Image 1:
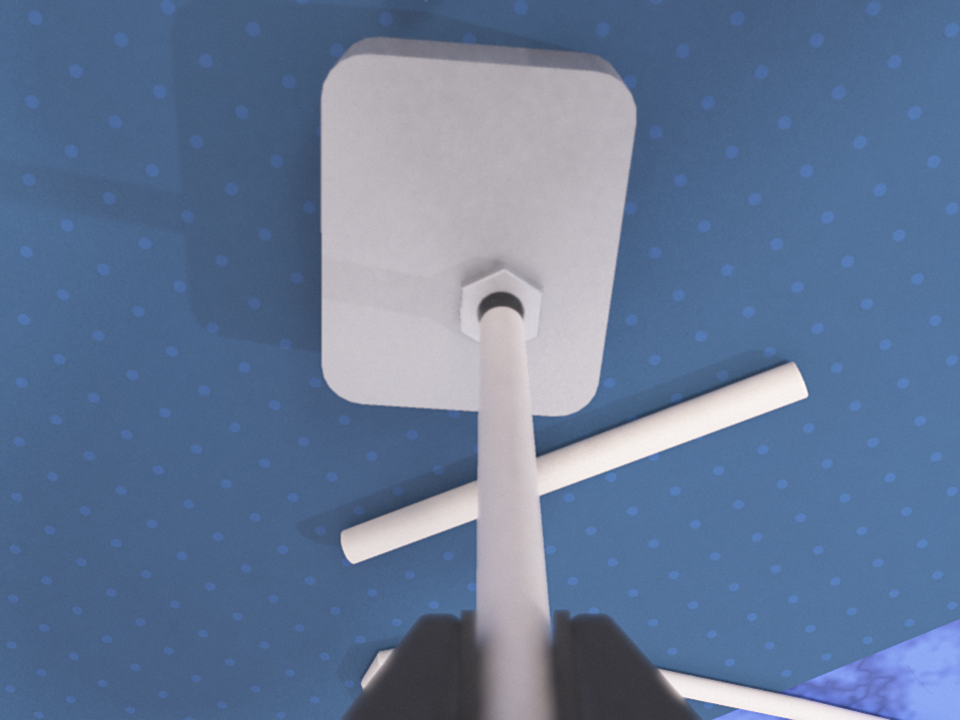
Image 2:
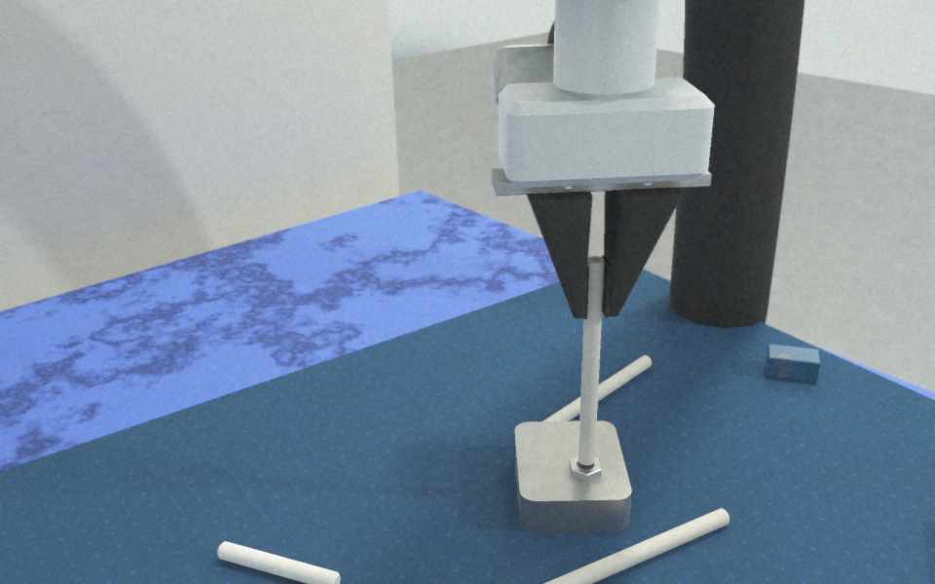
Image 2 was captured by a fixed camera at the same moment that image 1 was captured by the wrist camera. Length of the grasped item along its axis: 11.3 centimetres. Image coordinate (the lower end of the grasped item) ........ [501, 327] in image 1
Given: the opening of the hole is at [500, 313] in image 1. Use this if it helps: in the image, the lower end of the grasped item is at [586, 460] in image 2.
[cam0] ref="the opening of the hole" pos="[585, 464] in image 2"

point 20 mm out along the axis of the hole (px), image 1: [502, 360]
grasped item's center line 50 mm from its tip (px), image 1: [507, 473]
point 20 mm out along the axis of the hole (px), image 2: [586, 431]
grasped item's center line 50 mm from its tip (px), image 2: [590, 376]
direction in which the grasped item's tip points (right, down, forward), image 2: [0.02, 0.90, 0.43]
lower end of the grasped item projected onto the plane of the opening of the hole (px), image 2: [586, 465]
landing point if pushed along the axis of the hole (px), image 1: [501, 320]
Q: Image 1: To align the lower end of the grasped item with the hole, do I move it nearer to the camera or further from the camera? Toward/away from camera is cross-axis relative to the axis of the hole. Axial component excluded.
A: nearer
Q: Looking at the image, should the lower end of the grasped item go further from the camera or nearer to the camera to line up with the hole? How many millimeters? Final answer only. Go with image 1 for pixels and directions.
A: nearer, 1.3 mm
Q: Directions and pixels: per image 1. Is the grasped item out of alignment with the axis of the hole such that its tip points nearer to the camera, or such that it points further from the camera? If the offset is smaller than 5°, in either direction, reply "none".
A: none
